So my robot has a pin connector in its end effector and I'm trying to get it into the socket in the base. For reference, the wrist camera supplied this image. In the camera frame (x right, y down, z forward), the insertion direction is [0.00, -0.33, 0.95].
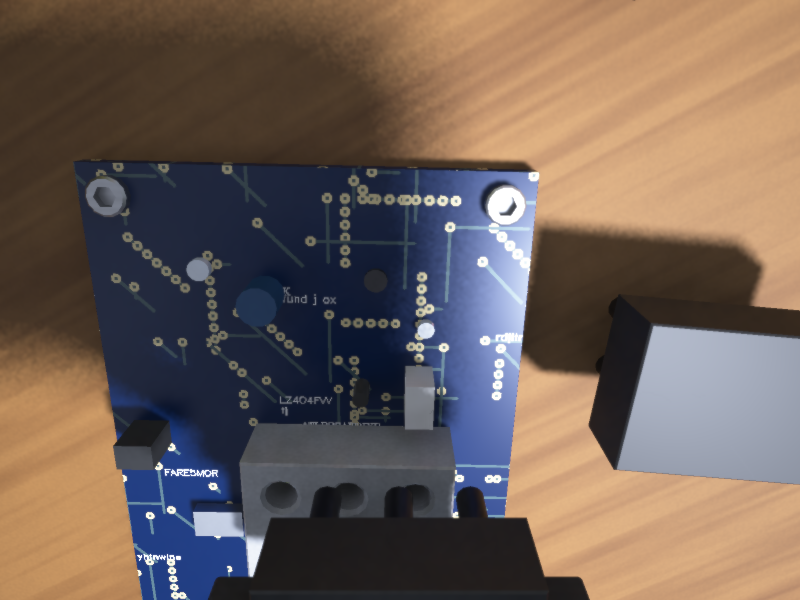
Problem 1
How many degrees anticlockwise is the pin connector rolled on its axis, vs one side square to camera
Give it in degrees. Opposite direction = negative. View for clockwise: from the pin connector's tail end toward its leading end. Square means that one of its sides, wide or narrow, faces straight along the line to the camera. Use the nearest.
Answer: 0
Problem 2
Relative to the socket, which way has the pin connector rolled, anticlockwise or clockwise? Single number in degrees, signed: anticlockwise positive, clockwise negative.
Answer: 1
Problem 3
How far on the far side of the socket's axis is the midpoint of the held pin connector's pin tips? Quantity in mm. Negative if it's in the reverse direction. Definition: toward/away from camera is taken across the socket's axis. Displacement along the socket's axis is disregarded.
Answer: -4.5
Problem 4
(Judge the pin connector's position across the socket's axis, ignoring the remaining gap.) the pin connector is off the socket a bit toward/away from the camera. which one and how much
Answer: toward, 4.5 mm
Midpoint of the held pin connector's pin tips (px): (398, 527)
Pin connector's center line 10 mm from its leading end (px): (398, 572)
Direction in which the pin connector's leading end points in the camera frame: [0.00, -0.33, 0.95]
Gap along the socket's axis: 4.6 mm
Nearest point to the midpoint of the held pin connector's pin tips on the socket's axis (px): (345, 545)
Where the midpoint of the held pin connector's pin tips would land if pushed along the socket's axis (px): (398, 508)
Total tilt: 0°
